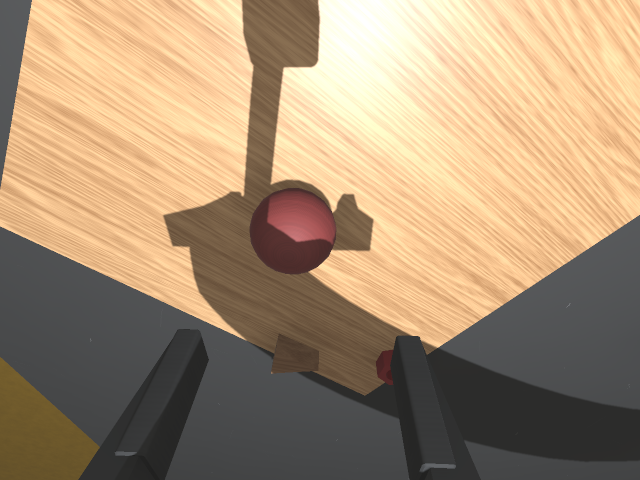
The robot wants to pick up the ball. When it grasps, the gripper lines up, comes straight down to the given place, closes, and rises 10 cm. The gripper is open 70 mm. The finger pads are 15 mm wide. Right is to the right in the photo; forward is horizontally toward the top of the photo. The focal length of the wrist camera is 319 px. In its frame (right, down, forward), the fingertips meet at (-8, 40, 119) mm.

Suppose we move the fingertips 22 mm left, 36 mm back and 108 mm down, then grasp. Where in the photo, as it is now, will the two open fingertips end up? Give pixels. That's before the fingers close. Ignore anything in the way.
(235, 251) and (332, 253)

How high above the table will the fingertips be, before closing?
60 mm

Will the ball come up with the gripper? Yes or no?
No
